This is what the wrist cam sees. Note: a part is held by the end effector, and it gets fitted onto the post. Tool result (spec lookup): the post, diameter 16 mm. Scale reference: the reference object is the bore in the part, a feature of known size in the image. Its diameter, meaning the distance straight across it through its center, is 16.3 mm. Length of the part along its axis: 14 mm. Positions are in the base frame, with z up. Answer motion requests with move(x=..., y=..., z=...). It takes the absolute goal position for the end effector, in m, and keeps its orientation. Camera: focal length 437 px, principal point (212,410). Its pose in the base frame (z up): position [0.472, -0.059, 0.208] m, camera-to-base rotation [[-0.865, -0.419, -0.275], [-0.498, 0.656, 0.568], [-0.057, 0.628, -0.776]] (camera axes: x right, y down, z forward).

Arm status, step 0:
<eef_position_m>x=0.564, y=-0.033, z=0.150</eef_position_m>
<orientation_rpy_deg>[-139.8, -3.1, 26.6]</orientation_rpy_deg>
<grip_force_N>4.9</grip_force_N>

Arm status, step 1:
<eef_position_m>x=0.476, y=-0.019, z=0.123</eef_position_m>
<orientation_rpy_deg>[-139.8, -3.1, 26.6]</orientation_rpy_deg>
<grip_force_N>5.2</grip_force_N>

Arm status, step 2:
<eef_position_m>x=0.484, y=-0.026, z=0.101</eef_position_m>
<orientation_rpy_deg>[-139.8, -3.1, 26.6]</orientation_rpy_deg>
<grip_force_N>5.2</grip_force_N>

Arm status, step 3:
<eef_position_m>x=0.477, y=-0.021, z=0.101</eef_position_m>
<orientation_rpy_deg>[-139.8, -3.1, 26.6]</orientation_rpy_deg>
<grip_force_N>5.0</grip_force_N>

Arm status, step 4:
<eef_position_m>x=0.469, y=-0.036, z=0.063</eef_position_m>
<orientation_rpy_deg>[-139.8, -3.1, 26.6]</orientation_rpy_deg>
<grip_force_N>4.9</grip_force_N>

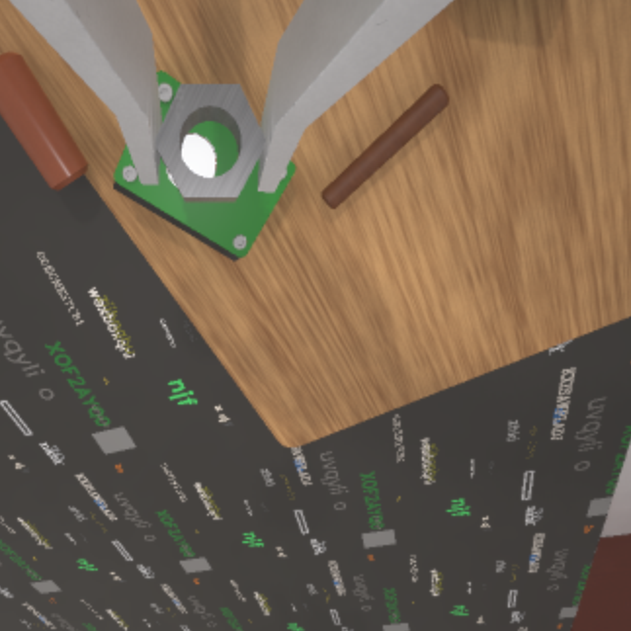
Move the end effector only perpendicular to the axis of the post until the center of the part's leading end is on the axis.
move(x=0.473, y=-0.031, z=0.064)
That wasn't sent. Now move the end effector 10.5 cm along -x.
move(x=0.364, y=-0.036, z=0.063)
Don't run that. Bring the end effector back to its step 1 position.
move(x=0.476, y=-0.019, z=0.123)
